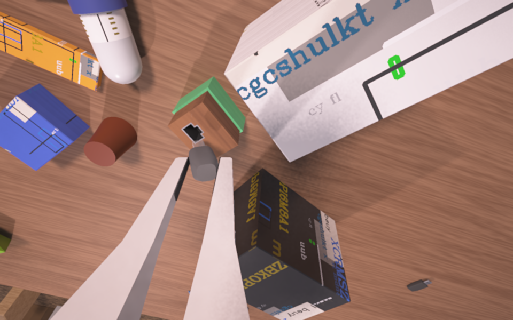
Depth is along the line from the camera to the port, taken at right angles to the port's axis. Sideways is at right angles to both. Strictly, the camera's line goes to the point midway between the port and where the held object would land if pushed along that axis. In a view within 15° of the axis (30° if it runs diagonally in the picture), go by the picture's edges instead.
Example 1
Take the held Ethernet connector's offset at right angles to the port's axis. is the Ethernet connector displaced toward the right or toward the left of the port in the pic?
toward the right
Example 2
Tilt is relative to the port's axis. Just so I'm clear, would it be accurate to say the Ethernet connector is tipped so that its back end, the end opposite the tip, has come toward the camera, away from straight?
Yes
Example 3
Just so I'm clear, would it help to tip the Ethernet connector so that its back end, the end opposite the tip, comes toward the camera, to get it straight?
No
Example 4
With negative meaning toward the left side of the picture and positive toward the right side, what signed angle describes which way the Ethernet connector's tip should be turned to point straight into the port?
+11°
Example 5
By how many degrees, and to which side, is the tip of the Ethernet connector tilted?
11° to the left
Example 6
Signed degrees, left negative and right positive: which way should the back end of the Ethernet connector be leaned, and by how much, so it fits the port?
-11°
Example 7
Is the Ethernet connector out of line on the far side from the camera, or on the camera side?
On the far side from the camera, 4 mm.
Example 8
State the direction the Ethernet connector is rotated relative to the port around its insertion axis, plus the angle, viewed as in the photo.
clockwise, 34°
